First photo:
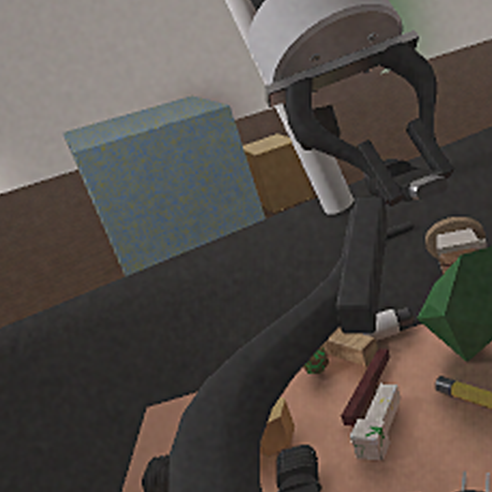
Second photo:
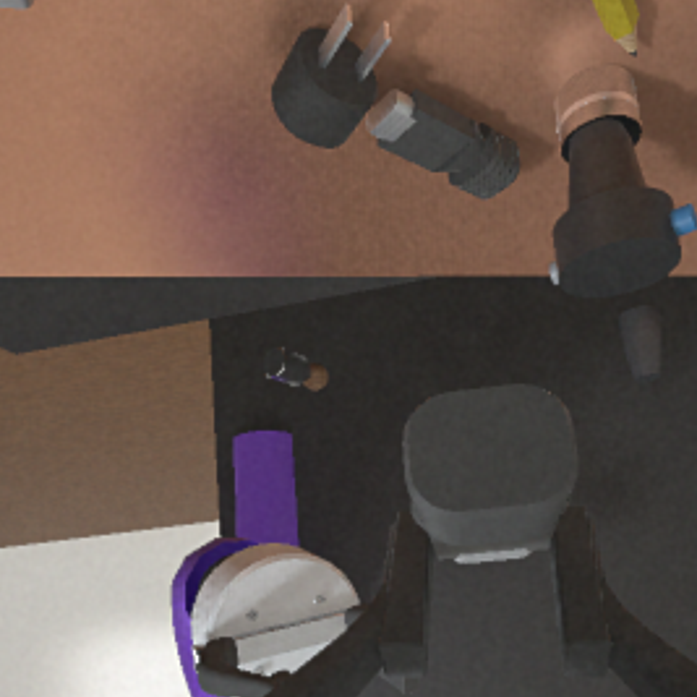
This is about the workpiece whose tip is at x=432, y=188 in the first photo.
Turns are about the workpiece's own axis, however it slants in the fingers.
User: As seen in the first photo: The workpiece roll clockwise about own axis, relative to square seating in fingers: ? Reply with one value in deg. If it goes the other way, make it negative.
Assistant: 5

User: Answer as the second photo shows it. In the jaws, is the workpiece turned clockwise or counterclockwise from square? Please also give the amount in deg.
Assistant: 5° counterclockwise
